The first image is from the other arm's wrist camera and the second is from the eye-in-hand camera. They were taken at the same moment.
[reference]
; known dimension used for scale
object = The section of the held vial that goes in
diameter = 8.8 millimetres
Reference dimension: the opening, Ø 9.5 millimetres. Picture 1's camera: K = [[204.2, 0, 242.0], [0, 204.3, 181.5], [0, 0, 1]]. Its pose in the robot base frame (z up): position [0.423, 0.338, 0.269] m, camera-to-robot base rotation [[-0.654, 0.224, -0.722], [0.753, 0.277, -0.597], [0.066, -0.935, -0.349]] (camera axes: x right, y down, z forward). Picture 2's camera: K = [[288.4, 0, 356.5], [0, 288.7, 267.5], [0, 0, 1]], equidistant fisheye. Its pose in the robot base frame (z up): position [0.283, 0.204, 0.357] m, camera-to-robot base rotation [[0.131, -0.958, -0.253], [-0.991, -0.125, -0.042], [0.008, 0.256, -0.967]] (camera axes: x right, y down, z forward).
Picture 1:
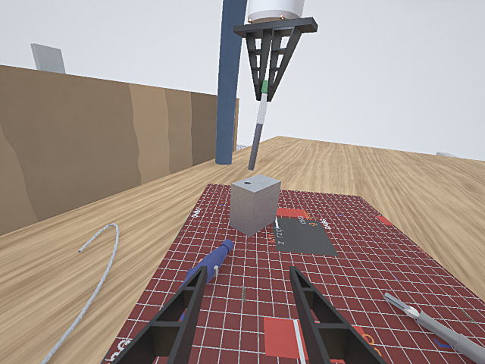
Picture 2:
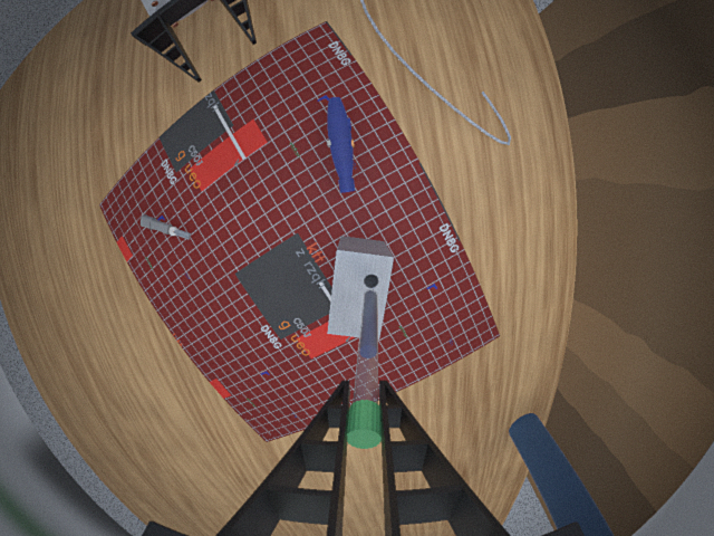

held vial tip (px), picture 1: (250, 169)
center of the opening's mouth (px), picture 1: (247, 182)
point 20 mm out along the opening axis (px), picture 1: (248, 168)
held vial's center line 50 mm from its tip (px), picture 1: (258, 129)
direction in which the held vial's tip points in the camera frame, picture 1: [-0.18, 0.94, 0.31]
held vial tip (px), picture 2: (370, 294)
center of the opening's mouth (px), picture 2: (371, 281)
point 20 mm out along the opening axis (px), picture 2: (373, 291)
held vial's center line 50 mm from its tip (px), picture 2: (368, 342)
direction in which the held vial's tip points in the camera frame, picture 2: [0.06, -0.35, 0.94]
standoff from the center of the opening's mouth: 0.0178 m
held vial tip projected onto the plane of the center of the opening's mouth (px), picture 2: (369, 285)
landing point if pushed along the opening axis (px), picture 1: (249, 182)
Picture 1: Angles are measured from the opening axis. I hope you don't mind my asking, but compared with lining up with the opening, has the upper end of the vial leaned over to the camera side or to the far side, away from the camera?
Far side
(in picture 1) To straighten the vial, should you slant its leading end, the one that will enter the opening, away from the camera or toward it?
away
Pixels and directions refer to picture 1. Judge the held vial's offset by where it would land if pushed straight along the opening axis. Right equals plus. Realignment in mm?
-2.7 mm
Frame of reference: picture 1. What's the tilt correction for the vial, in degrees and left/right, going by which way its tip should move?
6.2° right
